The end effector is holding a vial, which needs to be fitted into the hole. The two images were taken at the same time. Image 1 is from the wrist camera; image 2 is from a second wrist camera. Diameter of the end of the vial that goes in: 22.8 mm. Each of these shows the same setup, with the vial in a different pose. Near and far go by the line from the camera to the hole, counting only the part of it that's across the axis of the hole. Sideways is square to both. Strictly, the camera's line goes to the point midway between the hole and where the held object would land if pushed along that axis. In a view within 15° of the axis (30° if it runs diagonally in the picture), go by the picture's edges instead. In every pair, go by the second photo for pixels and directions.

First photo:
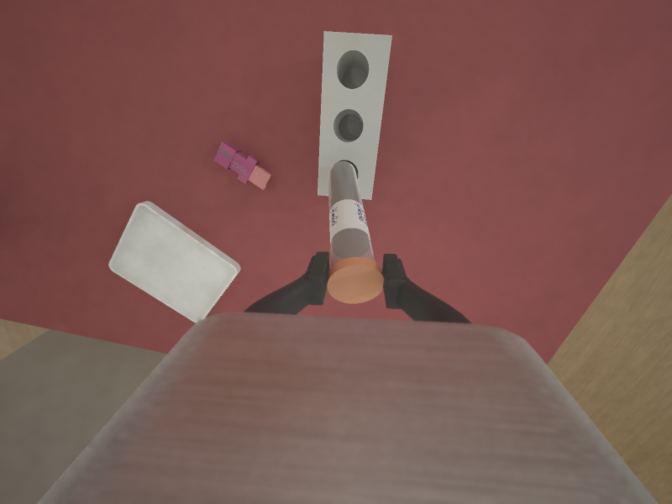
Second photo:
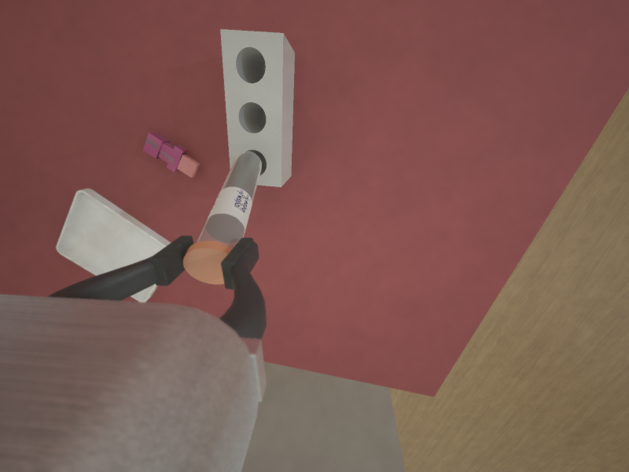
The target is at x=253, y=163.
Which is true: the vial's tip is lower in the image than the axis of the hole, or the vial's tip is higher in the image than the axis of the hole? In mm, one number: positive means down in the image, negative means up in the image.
-1.9
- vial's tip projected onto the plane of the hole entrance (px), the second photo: x=251, y=161
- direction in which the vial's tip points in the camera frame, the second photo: [-0.04, -0.67, 0.74]

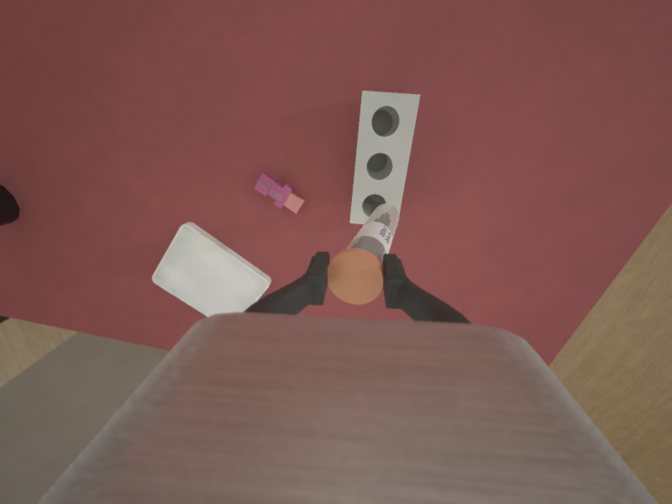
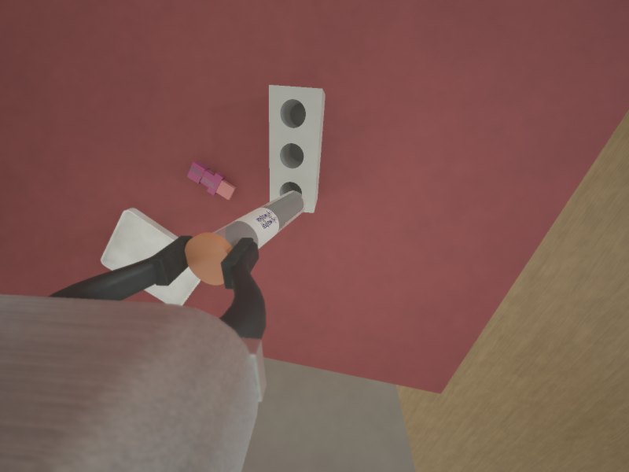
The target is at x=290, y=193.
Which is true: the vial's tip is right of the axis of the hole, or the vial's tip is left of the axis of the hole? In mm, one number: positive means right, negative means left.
7.9
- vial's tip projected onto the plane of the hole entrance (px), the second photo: x=299, y=194
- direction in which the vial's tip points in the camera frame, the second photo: [0.29, -0.38, 0.88]

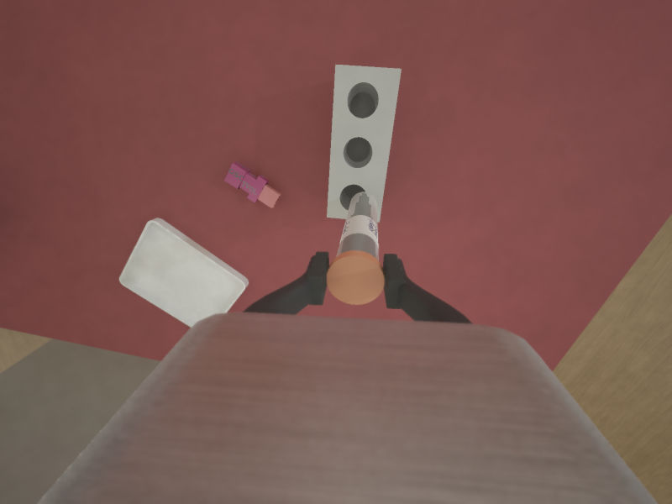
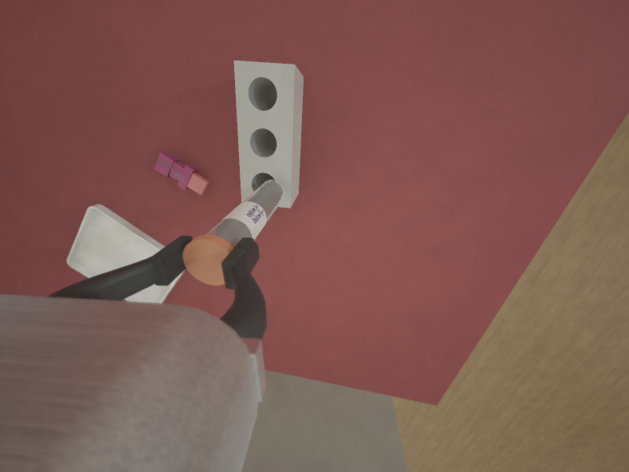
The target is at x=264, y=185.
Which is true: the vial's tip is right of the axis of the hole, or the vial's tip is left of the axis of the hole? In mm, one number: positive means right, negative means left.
8.8
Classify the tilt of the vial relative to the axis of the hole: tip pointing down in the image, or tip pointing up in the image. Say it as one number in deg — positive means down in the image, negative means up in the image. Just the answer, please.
-3
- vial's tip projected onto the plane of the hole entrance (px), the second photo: x=273, y=191
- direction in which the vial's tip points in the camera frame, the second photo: [0.12, -0.47, 0.88]

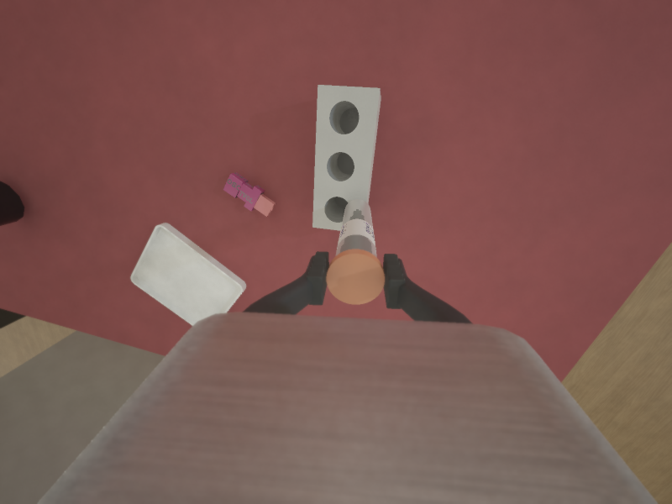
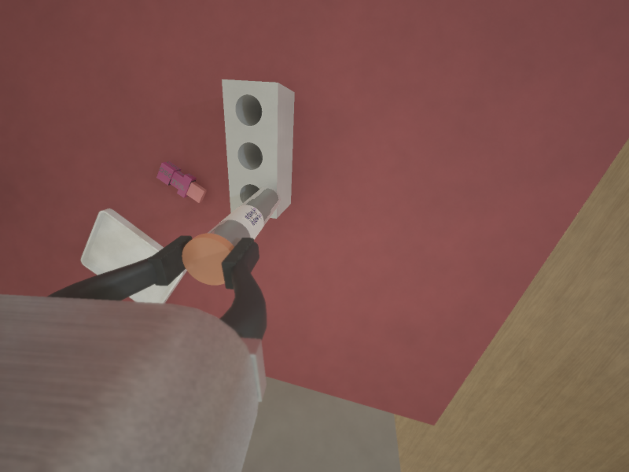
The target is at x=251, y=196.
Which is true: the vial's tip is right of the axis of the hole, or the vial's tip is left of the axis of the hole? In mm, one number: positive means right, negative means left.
18.7
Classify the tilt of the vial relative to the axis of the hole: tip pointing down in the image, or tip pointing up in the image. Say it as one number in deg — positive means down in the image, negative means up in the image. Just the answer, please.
-1
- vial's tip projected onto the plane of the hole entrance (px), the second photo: x=270, y=197
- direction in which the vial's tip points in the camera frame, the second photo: [0.08, -0.42, 0.91]
